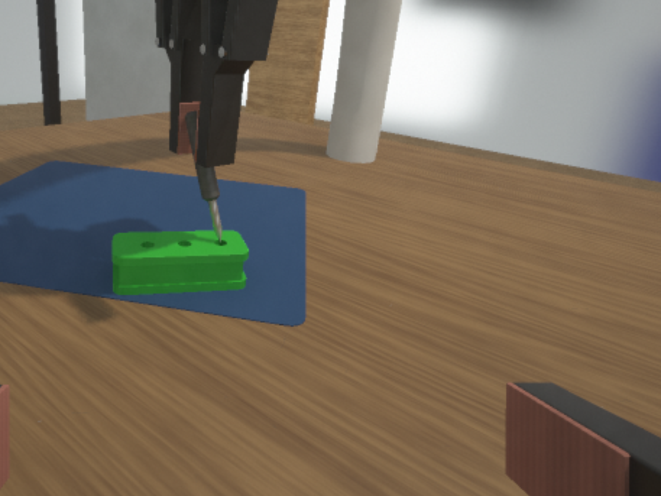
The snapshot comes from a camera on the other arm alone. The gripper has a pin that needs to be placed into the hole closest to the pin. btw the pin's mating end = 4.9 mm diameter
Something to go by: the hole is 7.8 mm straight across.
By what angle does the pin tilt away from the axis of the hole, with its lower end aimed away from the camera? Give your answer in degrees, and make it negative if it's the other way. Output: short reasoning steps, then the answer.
If it were straight, the pin would be seen about 65° from end-on
It's seen about 76° from end-on
Its top leans 76 - 65 = 11° away from the camera, so its lower end points towards the camera
Final answer: -11

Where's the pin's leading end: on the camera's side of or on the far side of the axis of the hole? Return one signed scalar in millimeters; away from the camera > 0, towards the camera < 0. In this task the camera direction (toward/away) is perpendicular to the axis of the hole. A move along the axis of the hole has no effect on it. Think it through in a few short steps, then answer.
Lower end at [220, 242], hole at [220, 242]
Gap along the axis ≈ 0.3 mm
Pushed straight in, it lands at [220, 242]
Its miss has a component of 0.0 px towards the camera
Scale that way ≈ 0.73 px/mm
Offset = 0.0 / 0.73 = 0.0 mm
Final answer: 0.0

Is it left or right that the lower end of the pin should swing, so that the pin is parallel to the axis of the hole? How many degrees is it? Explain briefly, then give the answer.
Lower end at [220, 242]
50 mm back along its center line: [202, 157]
If it were straight, that would be at [226, 158]
The difference has a component of 24.5 px left
At about 1.82 px/mm, that's 24.5 / 1.82 = 13.5 mm
Its top leans asin(13.5 / 50) = 16° that way, so its lower end points right
Final answer: 16 degrees left

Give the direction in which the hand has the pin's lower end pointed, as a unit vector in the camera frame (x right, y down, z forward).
[0.20, 0.96, 0.17]
